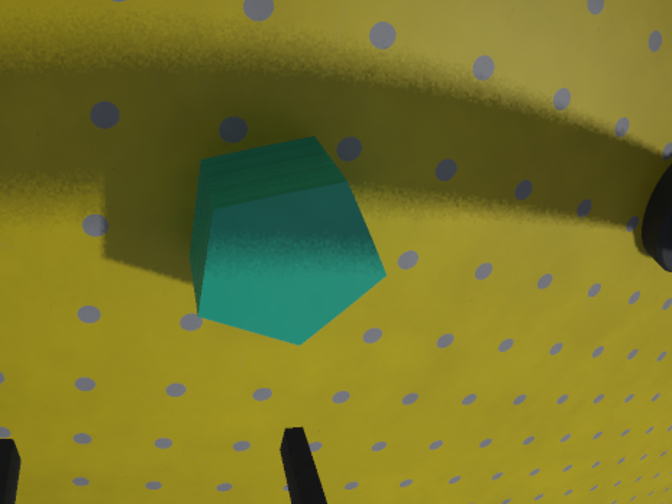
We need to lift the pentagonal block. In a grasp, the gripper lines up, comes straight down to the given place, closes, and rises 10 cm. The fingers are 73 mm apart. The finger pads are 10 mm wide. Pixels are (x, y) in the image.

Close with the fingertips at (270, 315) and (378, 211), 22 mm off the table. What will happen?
It's held firmly, and lifts cleanly.
